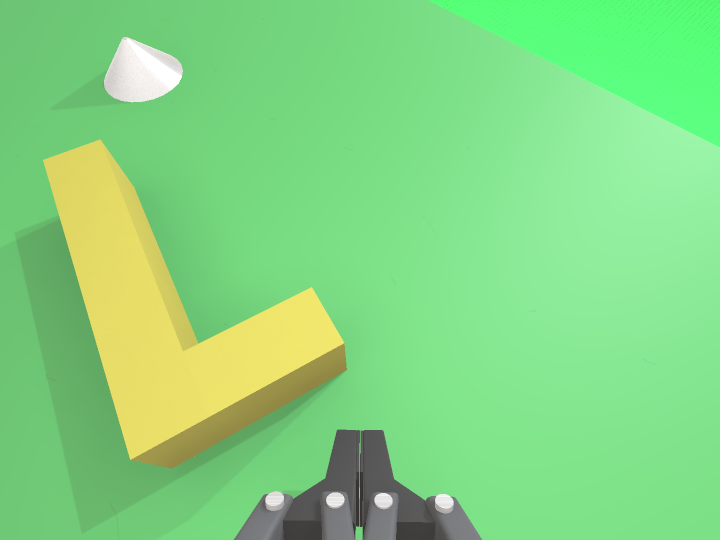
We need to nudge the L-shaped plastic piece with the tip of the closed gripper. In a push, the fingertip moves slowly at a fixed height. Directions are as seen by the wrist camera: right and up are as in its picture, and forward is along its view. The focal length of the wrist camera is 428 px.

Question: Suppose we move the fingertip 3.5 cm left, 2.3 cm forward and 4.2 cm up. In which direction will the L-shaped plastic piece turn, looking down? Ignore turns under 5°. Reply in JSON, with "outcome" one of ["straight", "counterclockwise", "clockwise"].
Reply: {"outcome": "counterclockwise"}

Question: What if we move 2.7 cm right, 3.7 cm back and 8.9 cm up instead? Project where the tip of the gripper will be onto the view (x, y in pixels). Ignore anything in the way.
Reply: (471, 149)
